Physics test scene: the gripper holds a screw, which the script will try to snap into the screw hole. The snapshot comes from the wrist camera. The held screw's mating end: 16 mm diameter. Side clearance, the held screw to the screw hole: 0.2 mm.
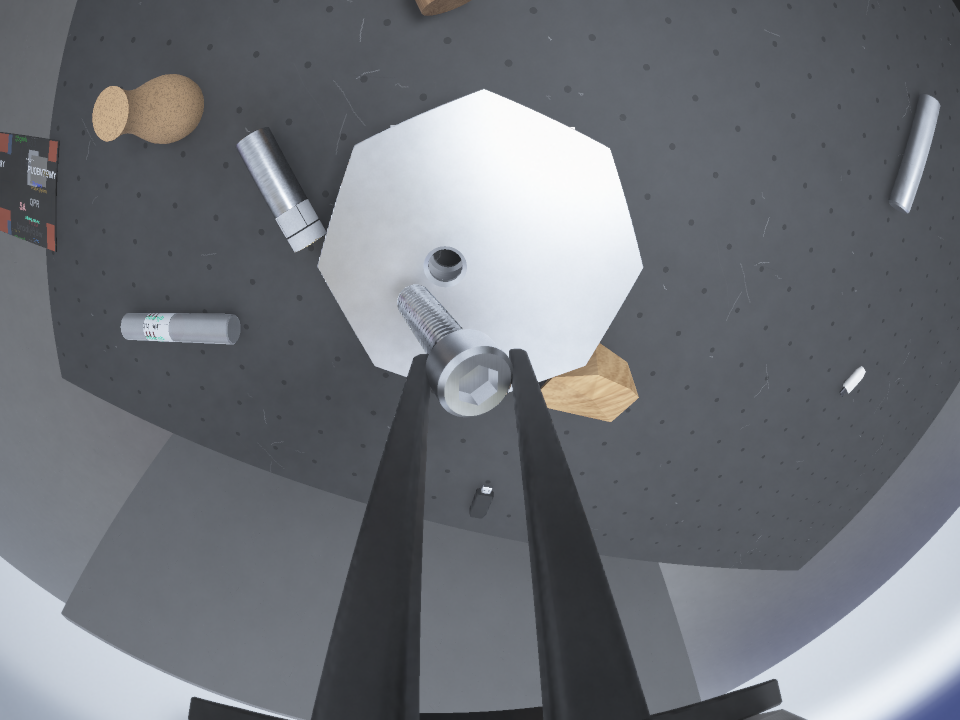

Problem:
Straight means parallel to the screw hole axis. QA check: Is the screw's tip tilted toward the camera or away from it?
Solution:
The tip is tilted 6.6° away from the camera.
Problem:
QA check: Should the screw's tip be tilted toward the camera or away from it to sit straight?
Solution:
The tip should be tilted 6.6° toward the camera.
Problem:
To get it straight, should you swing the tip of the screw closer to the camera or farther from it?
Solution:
closer
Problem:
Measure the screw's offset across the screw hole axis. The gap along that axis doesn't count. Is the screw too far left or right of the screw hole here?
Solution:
left
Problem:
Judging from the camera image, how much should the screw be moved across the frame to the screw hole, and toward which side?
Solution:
10.1 mm toward the right
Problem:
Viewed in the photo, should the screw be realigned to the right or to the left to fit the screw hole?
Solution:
Right
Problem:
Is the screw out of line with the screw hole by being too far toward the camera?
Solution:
No
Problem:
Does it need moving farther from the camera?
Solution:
No.
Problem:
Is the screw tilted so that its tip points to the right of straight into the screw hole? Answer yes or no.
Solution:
no
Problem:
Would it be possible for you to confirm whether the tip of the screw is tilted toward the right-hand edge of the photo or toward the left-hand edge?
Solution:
It is tilted toward the left-hand edge.
